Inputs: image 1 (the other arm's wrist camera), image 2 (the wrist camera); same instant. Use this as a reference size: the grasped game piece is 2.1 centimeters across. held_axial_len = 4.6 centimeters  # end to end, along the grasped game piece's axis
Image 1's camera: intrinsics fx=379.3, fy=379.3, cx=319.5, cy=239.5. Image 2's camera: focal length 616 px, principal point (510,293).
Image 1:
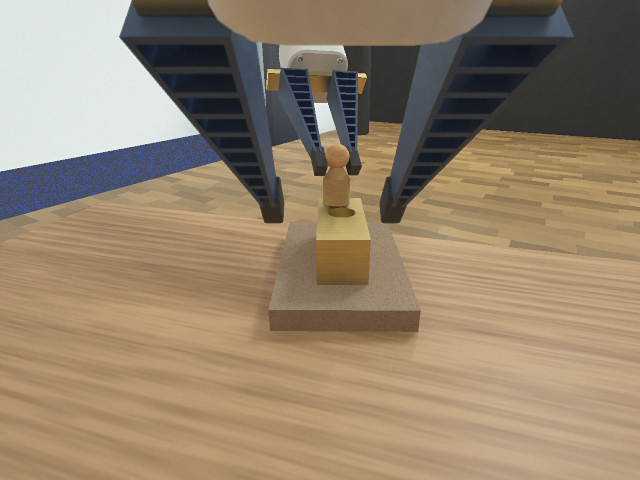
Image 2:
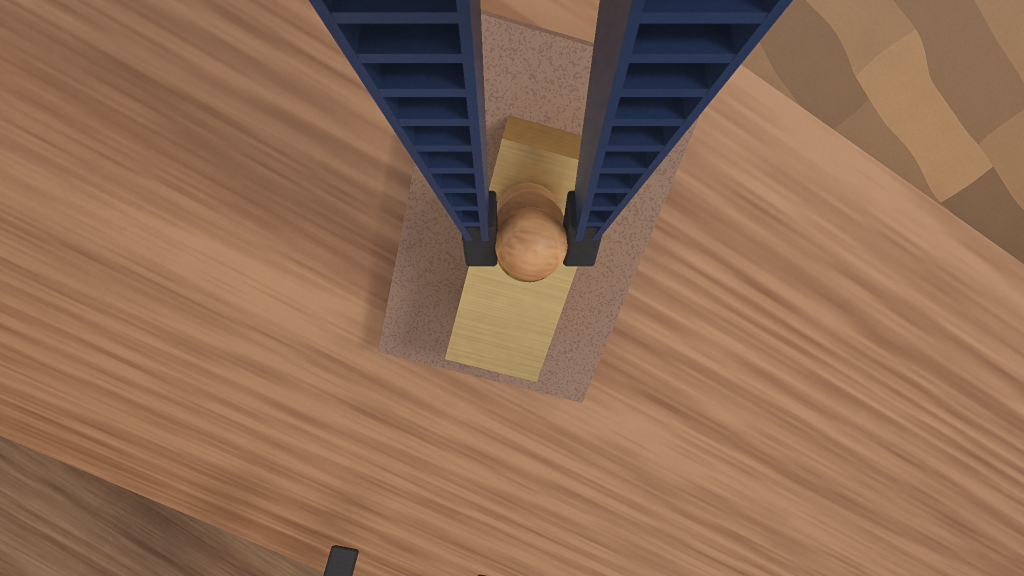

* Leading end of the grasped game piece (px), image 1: (336,204)
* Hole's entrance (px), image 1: (341,212)
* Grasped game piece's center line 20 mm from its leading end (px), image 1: (336,178)
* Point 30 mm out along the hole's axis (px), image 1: (342,173)
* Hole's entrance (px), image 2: (528,253)
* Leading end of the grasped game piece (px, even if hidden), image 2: (527,216)
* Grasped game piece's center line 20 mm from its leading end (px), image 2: (529,230)
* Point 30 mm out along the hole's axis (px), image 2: (525,296)
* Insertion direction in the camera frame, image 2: [0.06, -0.47, 0.88]
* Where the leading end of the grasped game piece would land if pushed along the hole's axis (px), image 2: (527,214)
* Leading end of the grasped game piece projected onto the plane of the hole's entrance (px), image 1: (336,206)
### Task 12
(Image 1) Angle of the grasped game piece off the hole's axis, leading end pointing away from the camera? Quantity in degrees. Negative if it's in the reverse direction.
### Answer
-10
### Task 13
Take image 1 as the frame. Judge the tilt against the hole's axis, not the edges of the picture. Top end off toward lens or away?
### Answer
away
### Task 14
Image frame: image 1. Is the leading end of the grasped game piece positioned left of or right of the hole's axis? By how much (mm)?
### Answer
4.3 mm left
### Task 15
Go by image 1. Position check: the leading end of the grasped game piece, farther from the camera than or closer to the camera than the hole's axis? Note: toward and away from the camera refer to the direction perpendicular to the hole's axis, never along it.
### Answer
Farther
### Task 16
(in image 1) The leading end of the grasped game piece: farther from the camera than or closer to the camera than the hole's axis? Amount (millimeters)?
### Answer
13.1 mm farther
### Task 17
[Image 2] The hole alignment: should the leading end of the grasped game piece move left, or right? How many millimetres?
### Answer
1.2 mm right
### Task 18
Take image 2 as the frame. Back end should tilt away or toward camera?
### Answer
away
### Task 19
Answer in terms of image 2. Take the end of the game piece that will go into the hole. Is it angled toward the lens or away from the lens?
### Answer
Away from the lens
